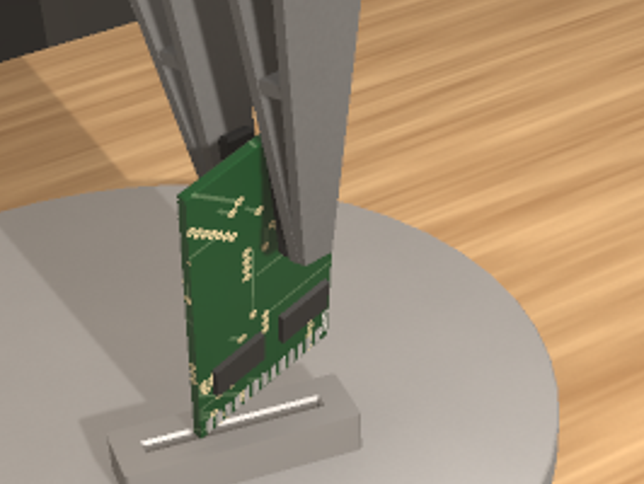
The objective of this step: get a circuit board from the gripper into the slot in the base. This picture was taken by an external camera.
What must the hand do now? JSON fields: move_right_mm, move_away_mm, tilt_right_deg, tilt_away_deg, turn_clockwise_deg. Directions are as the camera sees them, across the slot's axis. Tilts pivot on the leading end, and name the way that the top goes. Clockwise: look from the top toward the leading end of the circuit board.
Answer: {"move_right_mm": -5.1, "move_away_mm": -5.9, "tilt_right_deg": -3, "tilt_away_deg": 20, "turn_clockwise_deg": 25}
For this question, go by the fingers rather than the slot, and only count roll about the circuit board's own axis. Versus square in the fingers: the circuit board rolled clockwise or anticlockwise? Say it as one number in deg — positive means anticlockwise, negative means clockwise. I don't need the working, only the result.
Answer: -1
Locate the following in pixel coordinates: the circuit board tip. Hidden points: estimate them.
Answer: (261, 383)
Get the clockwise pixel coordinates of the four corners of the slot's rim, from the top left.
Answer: (144, 443), (316, 397), (321, 404), (147, 450)
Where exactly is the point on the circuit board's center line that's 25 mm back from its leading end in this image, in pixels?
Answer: (261, 288)
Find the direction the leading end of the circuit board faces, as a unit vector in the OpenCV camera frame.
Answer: [-0.02, 0.50, 0.87]
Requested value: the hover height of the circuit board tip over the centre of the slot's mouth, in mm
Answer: 3
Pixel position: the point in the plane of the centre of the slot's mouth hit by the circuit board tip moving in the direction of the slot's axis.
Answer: (263, 398)
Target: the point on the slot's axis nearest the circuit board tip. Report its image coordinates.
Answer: (231, 408)
